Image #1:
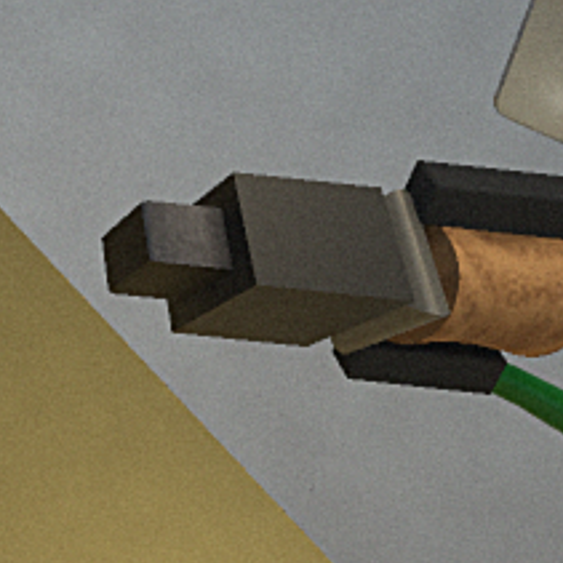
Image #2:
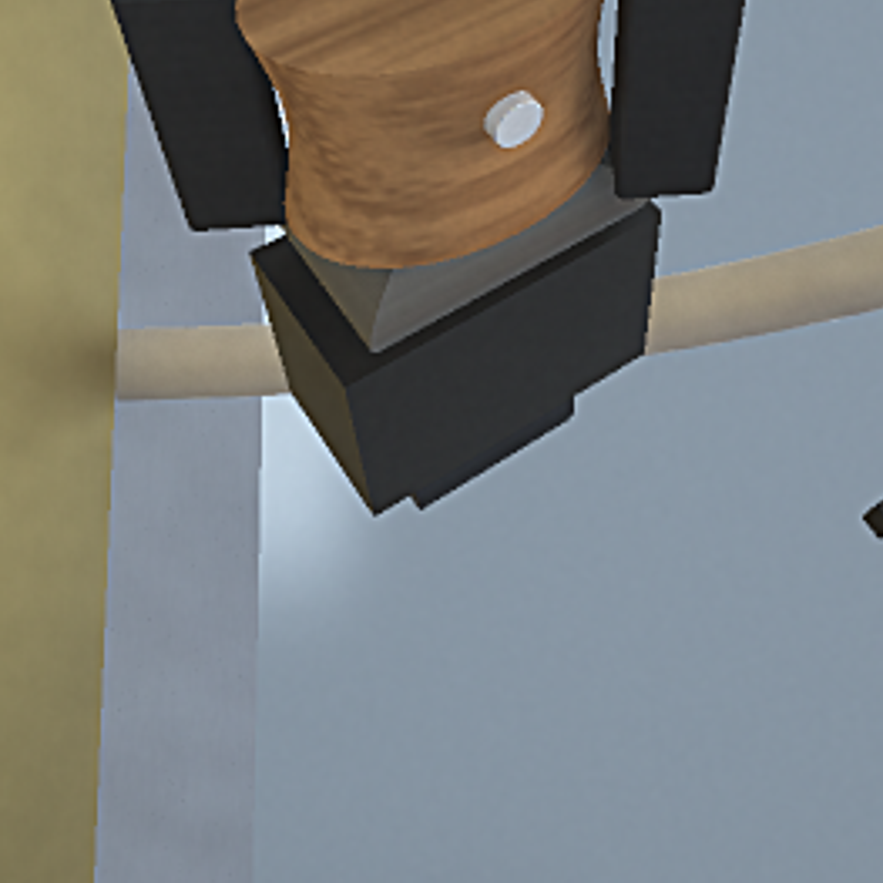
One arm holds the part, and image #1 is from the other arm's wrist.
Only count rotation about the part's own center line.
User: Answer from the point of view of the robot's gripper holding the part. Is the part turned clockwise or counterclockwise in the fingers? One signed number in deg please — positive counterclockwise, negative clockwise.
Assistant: 28.9
